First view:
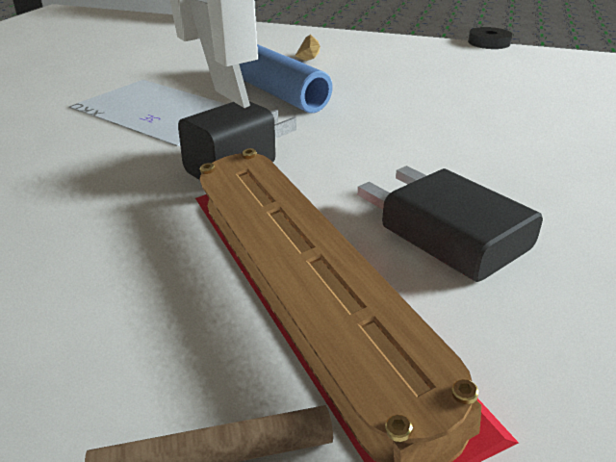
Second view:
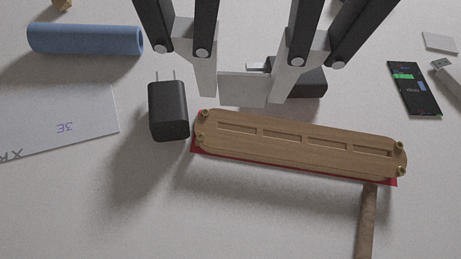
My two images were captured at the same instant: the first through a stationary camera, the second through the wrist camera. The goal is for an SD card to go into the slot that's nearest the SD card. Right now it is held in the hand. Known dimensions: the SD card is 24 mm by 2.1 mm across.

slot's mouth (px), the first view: (254,186)
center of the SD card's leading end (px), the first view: (232,98)
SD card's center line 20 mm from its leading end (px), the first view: (215,39)
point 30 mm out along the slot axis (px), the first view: (238,113)
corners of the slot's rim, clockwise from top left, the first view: (237,173), (246,170), (273,201), (263,204)
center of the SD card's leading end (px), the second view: (241,105)
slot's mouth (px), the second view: (236,128)
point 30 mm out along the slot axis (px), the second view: (241,108)
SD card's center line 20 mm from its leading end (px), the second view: (243,87)
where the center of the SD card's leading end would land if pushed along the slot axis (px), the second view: (236,129)
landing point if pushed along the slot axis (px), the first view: (252,187)

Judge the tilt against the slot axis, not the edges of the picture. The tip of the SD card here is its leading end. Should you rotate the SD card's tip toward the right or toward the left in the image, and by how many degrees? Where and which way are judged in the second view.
Toward the left, 4°

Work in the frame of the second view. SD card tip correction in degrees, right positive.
-4

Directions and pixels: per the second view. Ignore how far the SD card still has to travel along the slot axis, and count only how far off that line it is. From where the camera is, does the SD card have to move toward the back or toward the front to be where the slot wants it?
back

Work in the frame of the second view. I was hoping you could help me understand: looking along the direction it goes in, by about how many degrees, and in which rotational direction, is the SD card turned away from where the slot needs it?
5° counterclockwise

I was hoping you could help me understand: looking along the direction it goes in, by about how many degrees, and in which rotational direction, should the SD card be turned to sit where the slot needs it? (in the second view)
5° clockwise

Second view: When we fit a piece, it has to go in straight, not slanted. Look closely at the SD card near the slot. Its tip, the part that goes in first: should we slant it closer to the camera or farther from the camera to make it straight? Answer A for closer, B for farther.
A

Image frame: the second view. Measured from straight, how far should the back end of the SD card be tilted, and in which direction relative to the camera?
2°, away from the camera

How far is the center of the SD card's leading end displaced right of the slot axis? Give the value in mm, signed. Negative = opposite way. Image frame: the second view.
0
